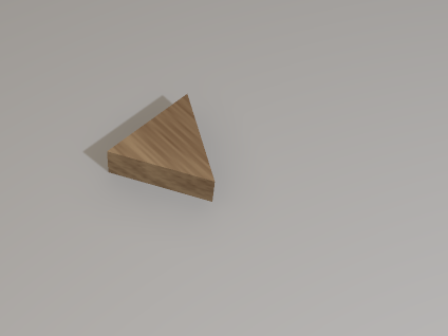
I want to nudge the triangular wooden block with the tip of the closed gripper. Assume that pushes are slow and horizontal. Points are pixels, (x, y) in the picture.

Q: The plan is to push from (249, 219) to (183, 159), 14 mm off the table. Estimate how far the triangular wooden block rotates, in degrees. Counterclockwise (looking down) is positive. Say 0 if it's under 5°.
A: 0
